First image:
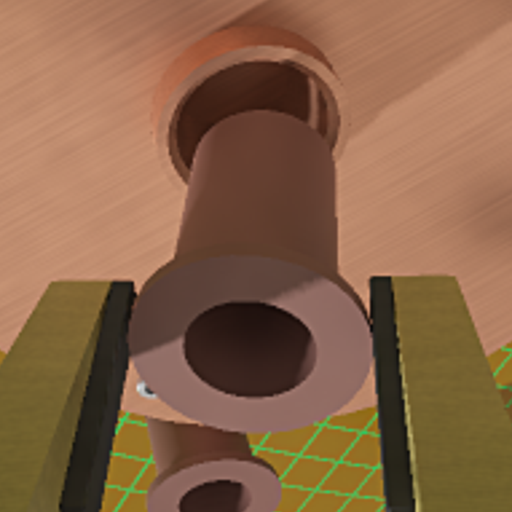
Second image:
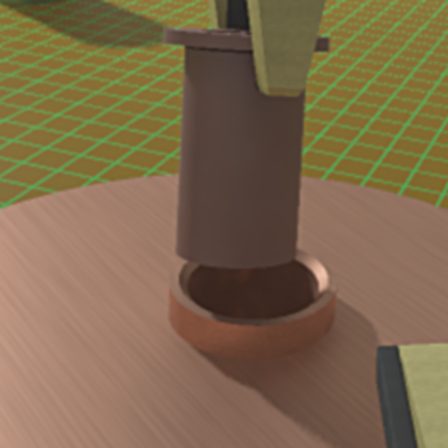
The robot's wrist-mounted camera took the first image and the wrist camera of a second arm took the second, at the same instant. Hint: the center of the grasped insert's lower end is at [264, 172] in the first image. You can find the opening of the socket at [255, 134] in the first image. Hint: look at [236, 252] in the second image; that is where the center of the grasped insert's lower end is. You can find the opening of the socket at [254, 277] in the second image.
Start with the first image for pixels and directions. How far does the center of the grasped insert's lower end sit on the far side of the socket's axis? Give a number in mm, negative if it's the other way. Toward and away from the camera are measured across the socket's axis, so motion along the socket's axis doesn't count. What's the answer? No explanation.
2.8
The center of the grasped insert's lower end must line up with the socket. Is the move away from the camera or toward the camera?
Toward
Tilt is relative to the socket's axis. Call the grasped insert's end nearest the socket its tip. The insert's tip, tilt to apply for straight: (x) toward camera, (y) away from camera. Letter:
x
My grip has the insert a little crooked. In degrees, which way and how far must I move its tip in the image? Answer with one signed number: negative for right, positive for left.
13.9°
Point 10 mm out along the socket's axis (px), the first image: [272, 179]
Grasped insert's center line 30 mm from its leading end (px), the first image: [251, 333]
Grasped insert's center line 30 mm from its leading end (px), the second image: [246, 51]
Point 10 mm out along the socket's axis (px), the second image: [256, 218]
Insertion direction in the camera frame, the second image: [-0.08, 0.94, 0.33]
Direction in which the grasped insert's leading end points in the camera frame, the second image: [-0.06, 1.00, 0.07]
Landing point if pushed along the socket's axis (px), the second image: [235, 278]
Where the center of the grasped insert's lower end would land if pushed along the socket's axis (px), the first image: [256, 152]
